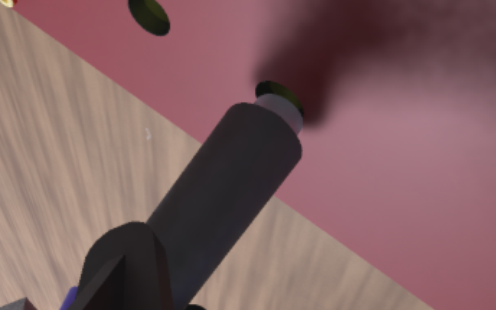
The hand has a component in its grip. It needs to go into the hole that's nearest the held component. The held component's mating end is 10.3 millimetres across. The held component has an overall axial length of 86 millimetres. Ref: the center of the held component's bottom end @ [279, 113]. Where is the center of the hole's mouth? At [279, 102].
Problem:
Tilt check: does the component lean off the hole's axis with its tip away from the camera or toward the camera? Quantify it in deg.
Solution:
away, 1°
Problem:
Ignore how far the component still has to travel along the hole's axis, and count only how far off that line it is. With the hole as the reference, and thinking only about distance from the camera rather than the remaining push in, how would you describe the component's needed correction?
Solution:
Closer to the camera
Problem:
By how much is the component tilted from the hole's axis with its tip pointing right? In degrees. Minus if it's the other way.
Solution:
-2
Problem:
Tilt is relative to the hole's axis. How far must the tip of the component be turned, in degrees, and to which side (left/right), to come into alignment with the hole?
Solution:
2 degrees, right
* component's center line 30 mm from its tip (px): [193, 228]
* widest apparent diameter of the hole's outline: 55 px
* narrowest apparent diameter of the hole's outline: 31 px
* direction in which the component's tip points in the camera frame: [0.58, -0.69, 0.44]
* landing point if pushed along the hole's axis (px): [282, 110]
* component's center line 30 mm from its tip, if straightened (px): [188, 225]
